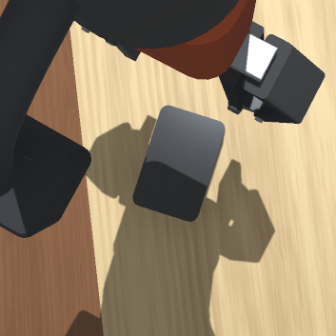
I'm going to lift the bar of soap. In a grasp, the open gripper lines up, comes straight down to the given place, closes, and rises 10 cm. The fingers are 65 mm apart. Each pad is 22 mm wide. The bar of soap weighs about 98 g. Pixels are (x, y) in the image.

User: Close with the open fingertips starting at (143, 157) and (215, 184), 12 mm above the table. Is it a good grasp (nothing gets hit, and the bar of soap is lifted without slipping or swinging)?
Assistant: Yes
